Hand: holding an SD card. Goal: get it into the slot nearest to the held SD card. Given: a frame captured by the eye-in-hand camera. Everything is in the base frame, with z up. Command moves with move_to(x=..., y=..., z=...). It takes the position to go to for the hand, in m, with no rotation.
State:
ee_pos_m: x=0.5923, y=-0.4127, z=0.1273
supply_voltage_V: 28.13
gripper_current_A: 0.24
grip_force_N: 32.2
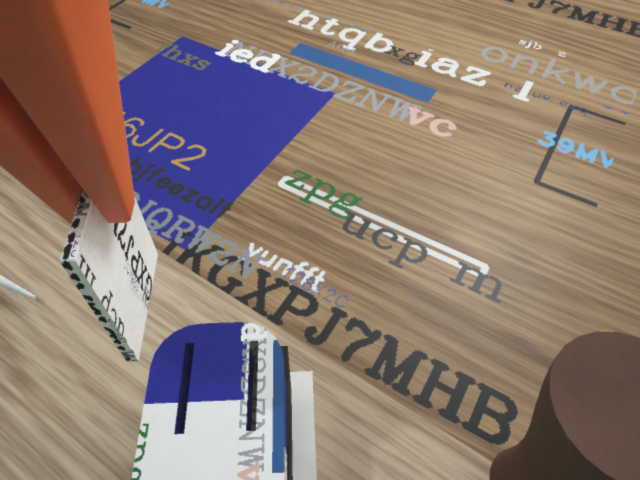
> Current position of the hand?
x=0.5923, y=-0.4127, z=0.1273
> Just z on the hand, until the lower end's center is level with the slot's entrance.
move_to(x=0.5923, y=-0.4127, z=0.0861)
